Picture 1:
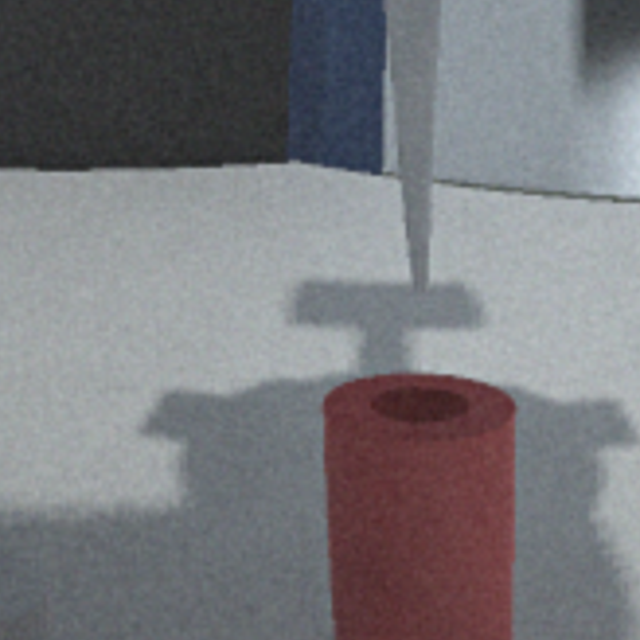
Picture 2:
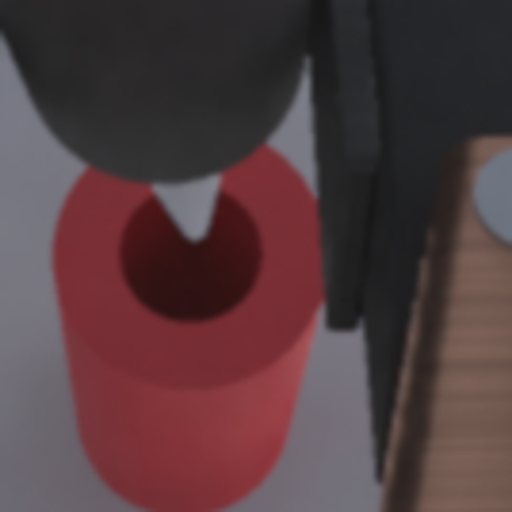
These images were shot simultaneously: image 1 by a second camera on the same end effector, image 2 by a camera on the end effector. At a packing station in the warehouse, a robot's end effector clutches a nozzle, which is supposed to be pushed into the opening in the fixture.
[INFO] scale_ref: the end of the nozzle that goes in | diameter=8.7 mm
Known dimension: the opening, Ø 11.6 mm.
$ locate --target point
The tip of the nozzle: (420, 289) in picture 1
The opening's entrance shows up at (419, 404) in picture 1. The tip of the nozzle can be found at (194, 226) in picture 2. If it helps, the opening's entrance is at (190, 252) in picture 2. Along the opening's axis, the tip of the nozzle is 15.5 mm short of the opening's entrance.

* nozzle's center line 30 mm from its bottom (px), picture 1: (413, 29)
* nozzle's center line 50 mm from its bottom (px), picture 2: (167, 67)
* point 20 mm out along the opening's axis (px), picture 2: (194, 173)
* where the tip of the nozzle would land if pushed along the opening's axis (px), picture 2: (191, 283)
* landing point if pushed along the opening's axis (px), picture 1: (420, 412)

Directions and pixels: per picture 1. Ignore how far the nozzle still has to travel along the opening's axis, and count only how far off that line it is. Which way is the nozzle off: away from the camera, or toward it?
toward

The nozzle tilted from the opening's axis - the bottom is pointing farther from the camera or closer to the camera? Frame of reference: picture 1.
farther

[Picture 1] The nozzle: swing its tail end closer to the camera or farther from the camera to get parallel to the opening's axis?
farther

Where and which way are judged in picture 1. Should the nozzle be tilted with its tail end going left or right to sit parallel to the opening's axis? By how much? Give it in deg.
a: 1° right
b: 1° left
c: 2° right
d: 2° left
c

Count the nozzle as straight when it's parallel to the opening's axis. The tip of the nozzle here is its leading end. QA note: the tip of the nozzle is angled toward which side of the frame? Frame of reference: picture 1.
Right

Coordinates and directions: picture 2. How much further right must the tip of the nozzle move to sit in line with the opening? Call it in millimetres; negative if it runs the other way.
0

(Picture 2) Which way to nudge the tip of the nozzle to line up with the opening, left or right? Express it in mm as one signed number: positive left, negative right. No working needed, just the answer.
0
